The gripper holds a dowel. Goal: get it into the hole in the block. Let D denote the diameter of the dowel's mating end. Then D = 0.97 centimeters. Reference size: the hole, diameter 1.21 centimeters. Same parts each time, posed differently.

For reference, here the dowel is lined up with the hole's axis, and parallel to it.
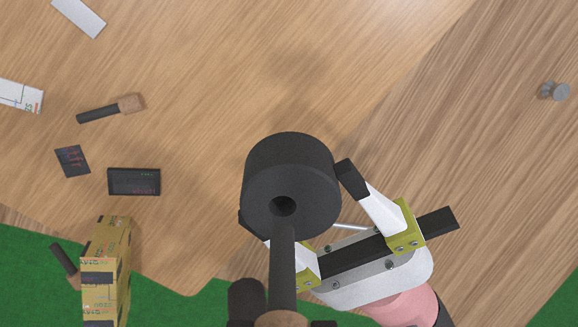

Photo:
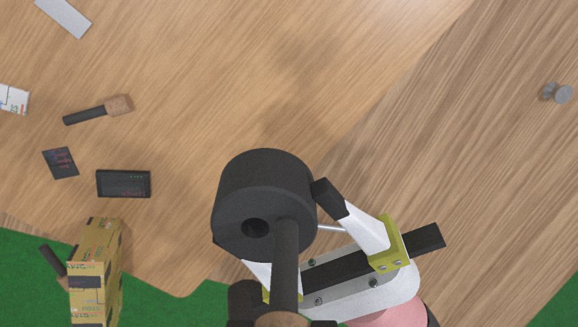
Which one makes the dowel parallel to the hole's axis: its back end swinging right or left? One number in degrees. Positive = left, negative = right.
-1

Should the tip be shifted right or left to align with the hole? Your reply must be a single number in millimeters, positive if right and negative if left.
-12.6

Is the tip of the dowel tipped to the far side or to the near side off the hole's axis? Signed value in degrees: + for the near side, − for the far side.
2

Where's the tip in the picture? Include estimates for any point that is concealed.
(286, 227)

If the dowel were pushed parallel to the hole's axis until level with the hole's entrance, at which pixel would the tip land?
(286, 220)
